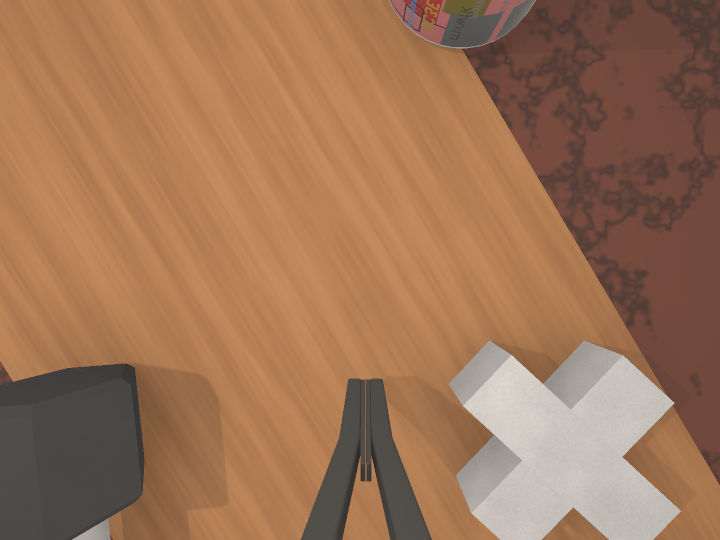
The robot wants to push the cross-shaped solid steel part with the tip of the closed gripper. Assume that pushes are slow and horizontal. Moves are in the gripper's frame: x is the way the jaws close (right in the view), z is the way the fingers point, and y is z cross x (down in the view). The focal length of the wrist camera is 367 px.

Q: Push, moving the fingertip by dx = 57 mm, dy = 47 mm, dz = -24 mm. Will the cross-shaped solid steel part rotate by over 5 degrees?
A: Yes.

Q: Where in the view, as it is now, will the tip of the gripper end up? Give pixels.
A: (508, 518)

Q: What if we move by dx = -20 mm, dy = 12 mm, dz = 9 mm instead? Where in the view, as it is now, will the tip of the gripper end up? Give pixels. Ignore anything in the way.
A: (319, 392)

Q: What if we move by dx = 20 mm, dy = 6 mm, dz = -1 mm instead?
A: (415, 399)
